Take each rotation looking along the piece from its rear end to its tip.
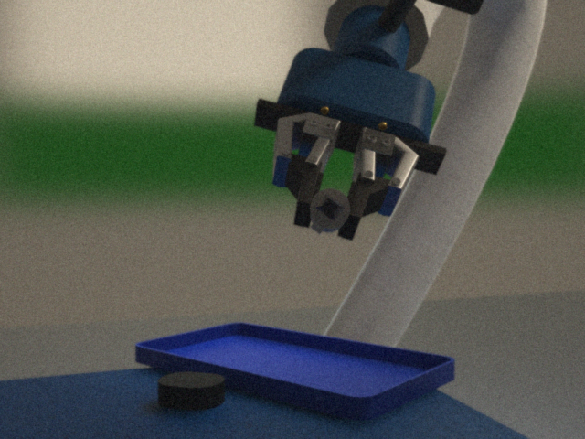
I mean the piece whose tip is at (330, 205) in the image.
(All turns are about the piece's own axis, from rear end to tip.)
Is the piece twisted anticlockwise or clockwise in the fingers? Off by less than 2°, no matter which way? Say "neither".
Anticlockwise
